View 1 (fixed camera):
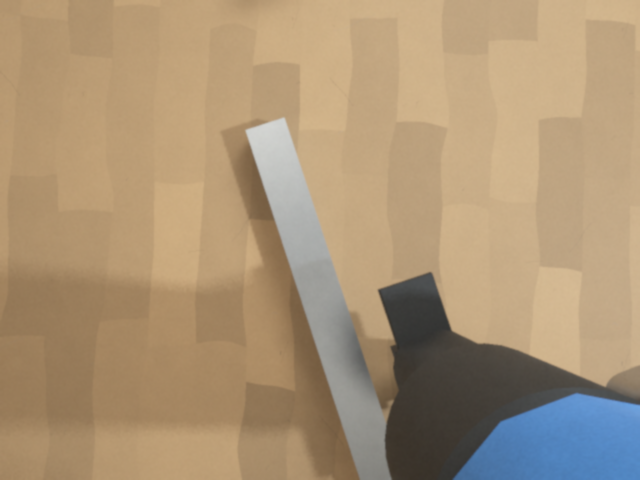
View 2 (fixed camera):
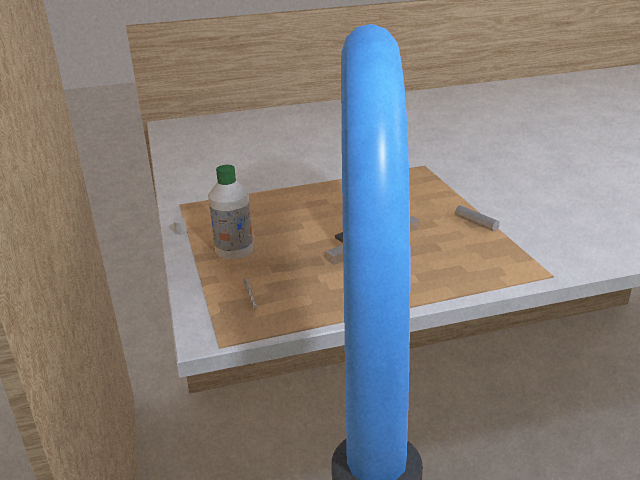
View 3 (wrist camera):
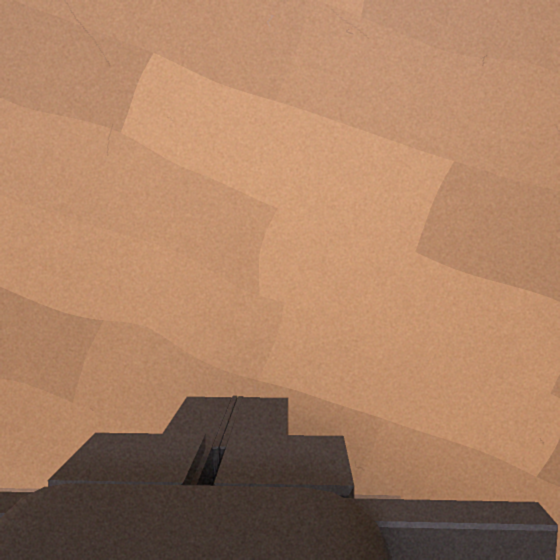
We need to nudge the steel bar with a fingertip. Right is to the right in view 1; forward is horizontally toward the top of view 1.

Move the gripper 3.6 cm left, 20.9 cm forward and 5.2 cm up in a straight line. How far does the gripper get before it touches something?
All the way
